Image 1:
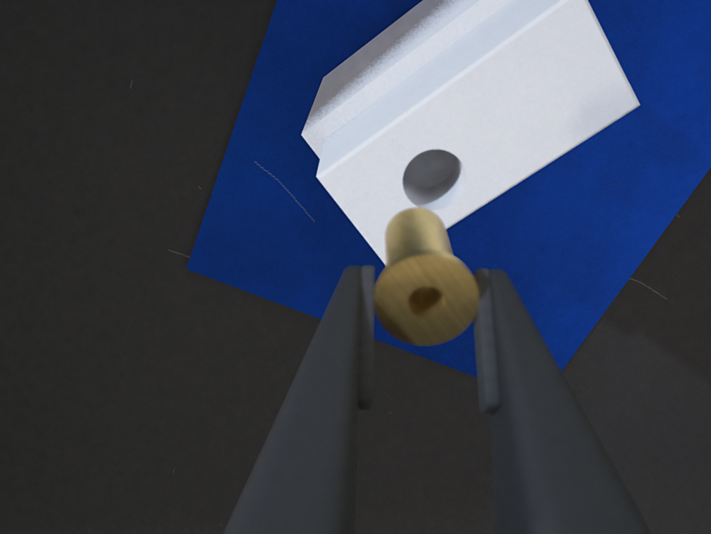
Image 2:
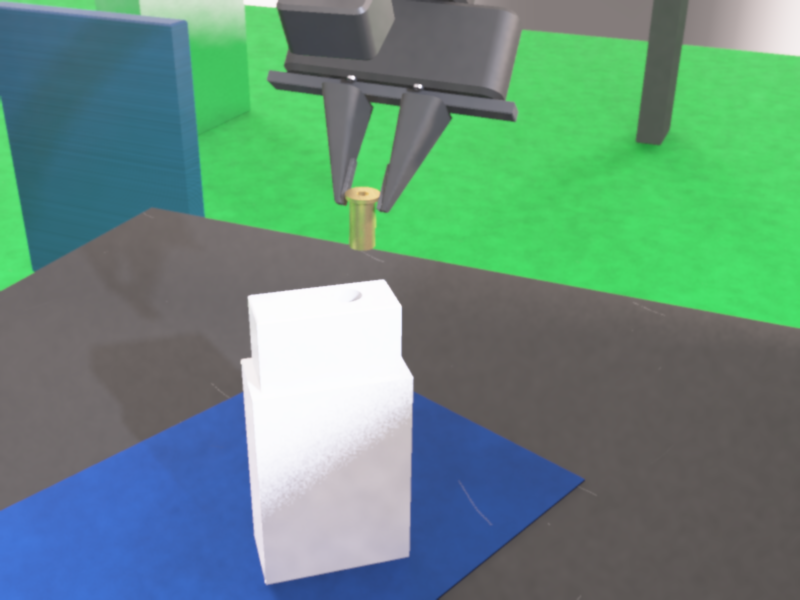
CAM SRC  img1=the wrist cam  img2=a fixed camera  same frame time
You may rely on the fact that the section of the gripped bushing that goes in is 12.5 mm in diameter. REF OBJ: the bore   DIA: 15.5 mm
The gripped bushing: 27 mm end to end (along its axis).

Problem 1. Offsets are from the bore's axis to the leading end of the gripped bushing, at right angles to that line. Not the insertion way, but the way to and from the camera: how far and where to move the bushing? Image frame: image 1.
1 mm closer to the camera
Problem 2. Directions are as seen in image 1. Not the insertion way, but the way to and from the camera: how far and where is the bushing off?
1 mm too far from the camera
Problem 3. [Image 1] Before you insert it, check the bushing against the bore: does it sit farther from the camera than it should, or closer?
Farther
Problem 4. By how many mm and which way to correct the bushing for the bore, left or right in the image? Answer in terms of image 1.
7 mm right
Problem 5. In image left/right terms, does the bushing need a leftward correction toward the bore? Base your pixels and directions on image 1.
No
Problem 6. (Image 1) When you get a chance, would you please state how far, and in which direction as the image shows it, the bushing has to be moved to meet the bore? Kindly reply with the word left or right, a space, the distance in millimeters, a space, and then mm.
right 7 mm
